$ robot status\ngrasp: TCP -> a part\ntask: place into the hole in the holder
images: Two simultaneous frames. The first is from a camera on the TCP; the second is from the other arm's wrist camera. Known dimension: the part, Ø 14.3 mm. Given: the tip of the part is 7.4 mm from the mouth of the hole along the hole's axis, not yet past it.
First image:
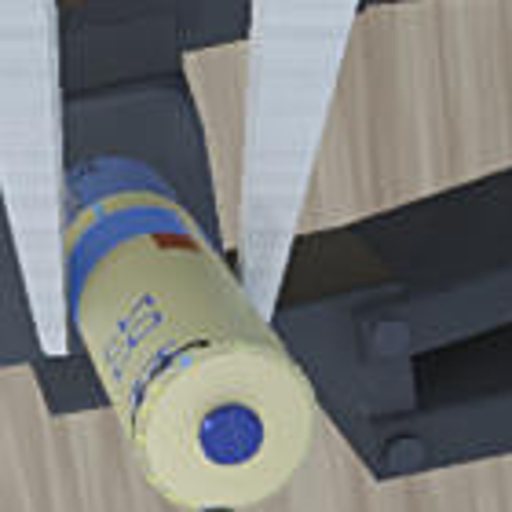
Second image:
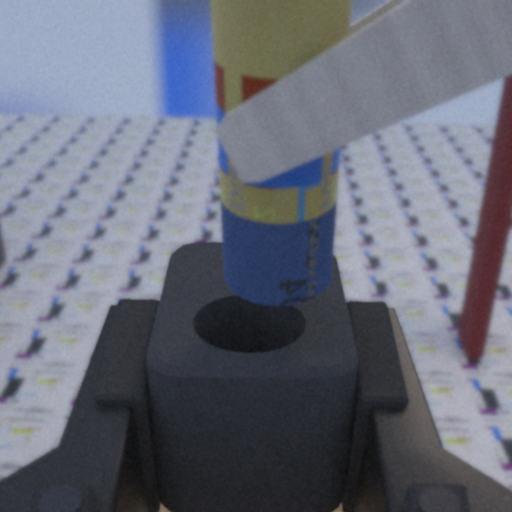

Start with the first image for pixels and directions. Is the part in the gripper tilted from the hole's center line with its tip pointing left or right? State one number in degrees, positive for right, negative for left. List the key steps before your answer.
Tip at (108, 223)
50 mm back along its center line: (229, 431)
If it were straight, that would be at (140, 437)
The difference has a component of 88.7 px right
At about 13.22 px/mm, that's 88.7 / 13.22 = 6.7 mm
Its tail end leans asin(6.7 / 50) = 8° that way, so its tip points left
Answer: -8

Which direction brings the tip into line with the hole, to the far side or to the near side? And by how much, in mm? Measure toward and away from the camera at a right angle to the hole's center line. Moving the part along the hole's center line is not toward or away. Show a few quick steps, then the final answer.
The first image: tip at (108, 223), hole at (108, 233)
The second image: tip at (277, 275), hole at (249, 321)
Let g be the gap along the axis, d the offset away from the first image's camera, and s the offset to the right in the first image
s ≈ 0.1 mm
In the first image it looks -1.1 mm out along the axis: 0.33 g + 0.94 d = -1.1
In the second image it looks 6.2 mm out along the axis: 0.86 g + 0.02 d - 0.52 s = 6.2
Solving: g = 7.4 mm, d = -3.8 mm
Answer: far side, 3.8 mm

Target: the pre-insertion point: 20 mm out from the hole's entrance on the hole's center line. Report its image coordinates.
(119, 302)

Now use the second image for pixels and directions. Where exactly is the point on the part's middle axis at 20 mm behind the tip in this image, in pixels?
(279, 130)

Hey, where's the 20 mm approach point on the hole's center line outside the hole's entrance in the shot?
(250, 182)

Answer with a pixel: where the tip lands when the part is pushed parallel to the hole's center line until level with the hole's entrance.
(276, 322)

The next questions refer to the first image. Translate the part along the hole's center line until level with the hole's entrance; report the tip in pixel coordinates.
(104, 200)
